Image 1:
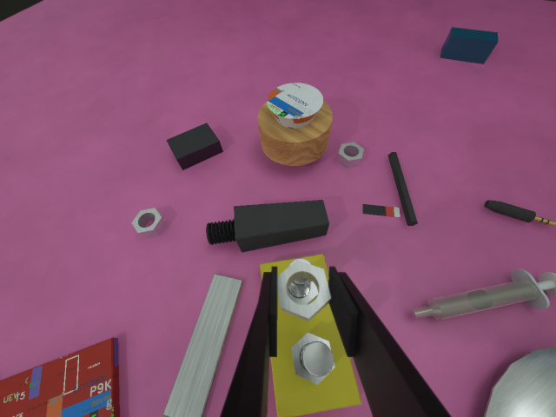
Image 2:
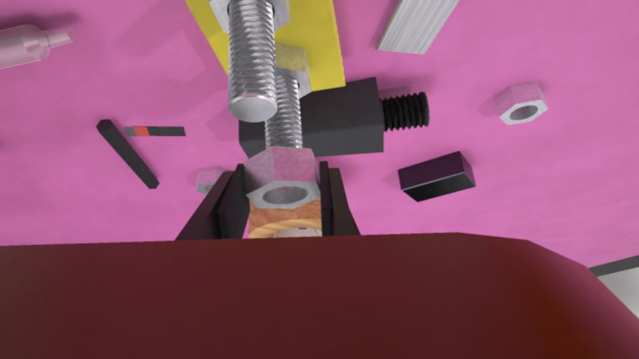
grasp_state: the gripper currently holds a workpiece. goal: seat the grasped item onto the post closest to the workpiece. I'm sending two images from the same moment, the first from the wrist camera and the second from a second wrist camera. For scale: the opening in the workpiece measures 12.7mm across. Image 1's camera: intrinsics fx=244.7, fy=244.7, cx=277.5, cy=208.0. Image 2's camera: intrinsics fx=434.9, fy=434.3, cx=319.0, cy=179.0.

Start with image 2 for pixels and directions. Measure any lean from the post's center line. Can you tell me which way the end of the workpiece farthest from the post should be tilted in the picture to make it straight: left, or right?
Left
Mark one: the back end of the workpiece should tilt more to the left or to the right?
left
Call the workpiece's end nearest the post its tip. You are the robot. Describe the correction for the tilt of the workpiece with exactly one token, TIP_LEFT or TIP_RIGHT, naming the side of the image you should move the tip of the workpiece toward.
TIP_RIGHT
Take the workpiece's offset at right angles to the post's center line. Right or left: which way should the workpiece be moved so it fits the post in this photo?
right
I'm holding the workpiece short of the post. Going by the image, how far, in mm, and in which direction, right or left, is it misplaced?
1 mm, left
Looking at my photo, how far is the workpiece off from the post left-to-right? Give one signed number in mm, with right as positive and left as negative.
-1 mm
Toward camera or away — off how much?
11 mm toward the camera.
